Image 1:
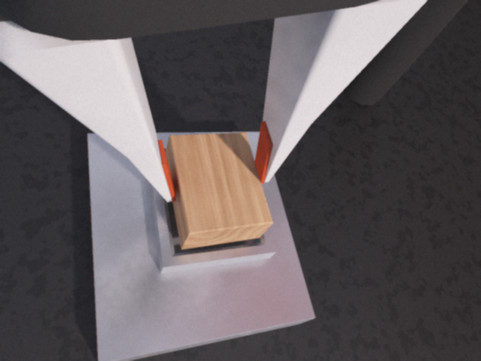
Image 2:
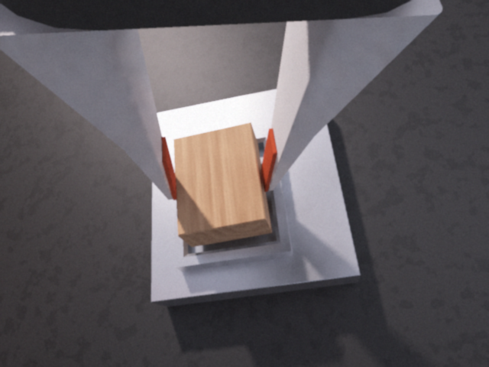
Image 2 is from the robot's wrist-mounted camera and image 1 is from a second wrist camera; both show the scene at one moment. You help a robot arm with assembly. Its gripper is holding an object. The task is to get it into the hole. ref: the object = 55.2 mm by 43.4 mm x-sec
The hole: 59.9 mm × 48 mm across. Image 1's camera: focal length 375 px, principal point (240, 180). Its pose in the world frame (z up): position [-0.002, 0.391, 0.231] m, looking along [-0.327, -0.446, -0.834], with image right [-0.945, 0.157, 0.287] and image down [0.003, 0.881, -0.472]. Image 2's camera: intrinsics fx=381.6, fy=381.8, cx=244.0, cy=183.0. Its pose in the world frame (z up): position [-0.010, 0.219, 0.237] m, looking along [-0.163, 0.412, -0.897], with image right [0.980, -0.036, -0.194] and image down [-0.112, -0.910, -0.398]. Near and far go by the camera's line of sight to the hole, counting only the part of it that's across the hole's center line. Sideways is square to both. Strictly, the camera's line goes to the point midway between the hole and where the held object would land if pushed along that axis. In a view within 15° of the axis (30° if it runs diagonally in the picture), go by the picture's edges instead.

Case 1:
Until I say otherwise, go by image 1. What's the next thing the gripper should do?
It's lined up and straight, so push it straight in.
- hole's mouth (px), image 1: (210, 195)
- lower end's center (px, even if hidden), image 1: (210, 197)
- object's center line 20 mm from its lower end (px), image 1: (219, 180)
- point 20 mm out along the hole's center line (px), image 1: (219, 178)
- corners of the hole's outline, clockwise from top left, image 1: (160, 151), (239, 149), (262, 241), (175, 252)
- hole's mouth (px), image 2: (226, 194)
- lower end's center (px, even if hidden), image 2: (226, 192)
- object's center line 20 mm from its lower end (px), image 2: (217, 177)
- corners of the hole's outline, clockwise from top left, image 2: (183, 154), (262, 140), (276, 239), (186, 253)
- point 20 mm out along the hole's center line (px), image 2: (217, 179)
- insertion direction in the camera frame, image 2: [0.19, 0.40, 0.90]
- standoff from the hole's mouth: 0 mm
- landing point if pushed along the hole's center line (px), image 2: (226, 192)
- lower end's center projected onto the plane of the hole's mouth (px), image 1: (210, 197)
